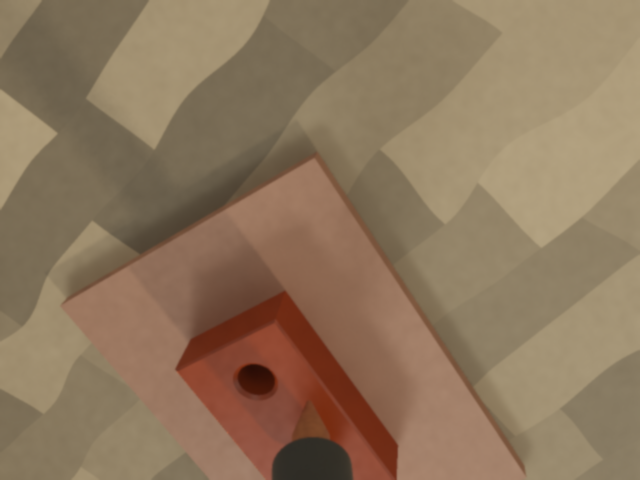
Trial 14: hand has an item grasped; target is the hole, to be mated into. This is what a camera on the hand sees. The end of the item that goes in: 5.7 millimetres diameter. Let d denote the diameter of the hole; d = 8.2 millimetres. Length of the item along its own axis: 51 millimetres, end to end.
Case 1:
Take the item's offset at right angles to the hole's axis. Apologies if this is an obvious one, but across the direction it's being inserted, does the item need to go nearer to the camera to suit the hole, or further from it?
further

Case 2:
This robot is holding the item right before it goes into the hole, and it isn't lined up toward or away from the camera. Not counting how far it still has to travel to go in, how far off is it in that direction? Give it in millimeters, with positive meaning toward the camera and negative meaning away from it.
+24 mm

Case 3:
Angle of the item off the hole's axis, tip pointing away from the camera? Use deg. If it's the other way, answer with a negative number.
+4

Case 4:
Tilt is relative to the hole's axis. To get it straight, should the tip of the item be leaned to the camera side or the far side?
Lean it 4° to the camera side.

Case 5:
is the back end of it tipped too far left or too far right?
right

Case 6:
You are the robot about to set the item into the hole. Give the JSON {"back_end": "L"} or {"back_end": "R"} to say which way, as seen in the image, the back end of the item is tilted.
{"back_end": "R"}
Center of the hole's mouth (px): [255, 382]
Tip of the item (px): [308, 402]
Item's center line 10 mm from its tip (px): [310, 445]
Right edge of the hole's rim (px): [274, 387]
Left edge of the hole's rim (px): [236, 376]
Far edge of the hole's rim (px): [251, 396]
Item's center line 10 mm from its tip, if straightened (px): [299, 446]
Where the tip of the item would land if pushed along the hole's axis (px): [331, 302]
